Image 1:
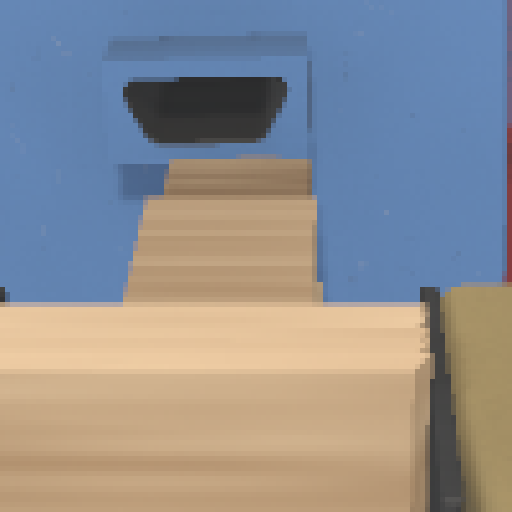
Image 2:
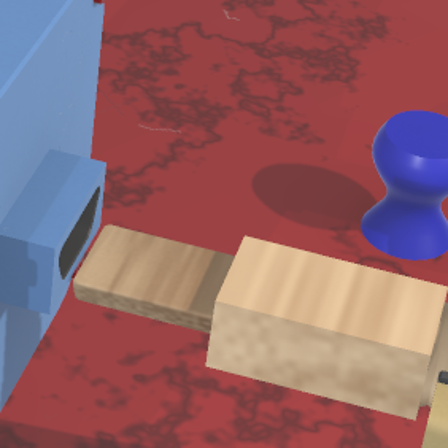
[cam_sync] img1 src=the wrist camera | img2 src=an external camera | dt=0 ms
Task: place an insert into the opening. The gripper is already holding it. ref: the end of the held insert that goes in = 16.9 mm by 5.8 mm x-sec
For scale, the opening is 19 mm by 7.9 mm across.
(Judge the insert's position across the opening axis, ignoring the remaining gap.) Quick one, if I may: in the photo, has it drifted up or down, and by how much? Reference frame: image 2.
Down, 4.0 mm

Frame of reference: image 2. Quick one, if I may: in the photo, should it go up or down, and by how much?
Up, 4.0 mm

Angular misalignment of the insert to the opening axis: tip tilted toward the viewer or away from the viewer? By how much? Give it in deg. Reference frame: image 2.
0°

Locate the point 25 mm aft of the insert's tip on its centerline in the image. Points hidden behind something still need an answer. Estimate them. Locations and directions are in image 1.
[231, 260]

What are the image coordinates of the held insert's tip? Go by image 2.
[88, 265]

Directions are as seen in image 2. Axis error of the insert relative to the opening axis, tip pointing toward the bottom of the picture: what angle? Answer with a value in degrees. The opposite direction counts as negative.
0

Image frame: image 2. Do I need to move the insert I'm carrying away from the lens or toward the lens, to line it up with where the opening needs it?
I need to move it toward the lens.

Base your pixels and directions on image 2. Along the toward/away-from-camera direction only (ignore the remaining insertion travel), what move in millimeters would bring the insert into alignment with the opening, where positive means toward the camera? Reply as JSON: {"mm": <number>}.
{"mm": 8.3}

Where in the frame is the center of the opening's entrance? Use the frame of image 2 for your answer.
[78, 236]

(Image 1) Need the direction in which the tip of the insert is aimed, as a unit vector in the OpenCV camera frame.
[0.00, -0.43, 0.90]

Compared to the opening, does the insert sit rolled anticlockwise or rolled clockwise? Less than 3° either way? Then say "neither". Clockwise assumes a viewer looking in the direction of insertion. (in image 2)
neither

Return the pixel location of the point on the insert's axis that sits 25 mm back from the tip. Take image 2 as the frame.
[236, 302]

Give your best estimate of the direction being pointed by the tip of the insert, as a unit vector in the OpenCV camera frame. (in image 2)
[-0.97, -0.23, 0.09]

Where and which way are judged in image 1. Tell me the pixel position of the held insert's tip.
[241, 179]

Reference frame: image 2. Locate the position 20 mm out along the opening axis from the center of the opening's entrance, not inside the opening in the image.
[200, 267]

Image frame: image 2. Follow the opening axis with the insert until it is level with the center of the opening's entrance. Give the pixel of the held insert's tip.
[83, 263]

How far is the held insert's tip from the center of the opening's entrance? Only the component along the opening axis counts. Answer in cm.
0.09 cm

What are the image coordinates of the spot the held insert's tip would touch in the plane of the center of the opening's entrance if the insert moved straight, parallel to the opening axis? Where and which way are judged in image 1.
[241, 176]

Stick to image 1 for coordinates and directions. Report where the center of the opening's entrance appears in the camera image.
[206, 111]
